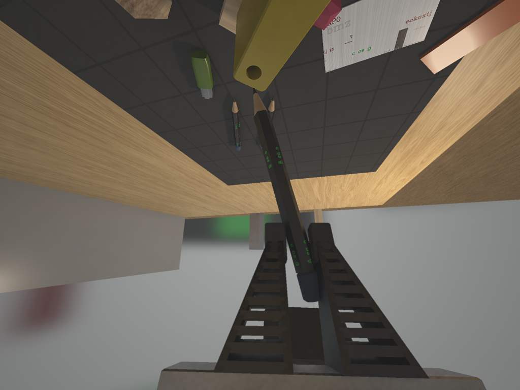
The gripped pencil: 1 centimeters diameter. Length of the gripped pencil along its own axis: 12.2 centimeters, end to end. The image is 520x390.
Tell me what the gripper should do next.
Swing the gripped pencil's tail end 14° left, pivoting on its leading end. Move the gripped pencil 3.7 mm to the far side. Then slide it straight in.

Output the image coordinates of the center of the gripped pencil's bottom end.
[253, 88]

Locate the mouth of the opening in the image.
[253, 72]

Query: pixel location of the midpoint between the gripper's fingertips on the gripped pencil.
[296, 226]

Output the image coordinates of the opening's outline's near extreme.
[253, 65]

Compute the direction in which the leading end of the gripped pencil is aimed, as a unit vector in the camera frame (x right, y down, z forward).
[-0.23, -0.93, 0.28]

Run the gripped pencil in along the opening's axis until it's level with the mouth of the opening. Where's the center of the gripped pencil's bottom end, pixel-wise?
[254, 67]

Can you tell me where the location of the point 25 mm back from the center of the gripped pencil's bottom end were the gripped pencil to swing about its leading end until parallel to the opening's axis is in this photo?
[253, 122]
